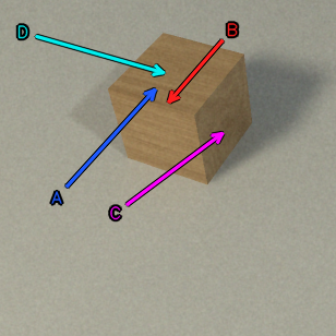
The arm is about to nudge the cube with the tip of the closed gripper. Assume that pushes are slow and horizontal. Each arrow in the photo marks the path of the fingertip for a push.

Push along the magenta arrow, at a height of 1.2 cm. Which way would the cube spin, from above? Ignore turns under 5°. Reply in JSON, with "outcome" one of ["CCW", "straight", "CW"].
{"outcome": "CCW"}
